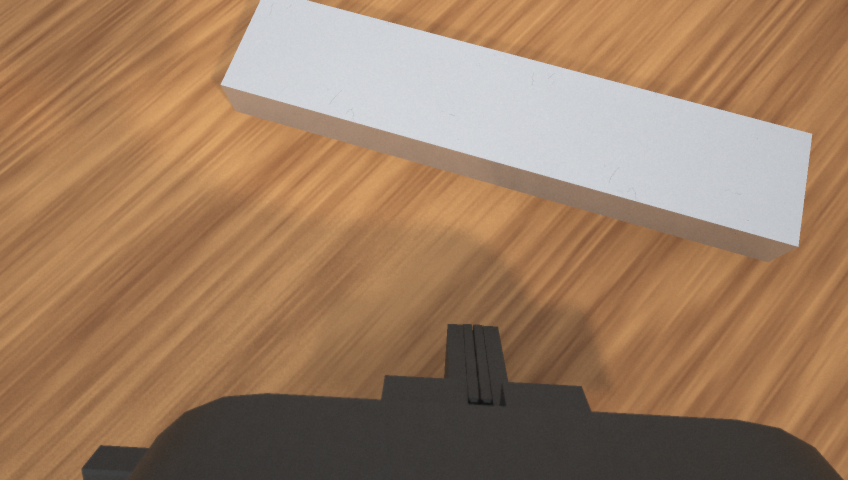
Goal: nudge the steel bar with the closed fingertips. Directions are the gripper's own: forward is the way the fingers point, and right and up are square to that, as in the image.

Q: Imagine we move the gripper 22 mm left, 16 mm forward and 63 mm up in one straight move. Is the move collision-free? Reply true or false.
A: true
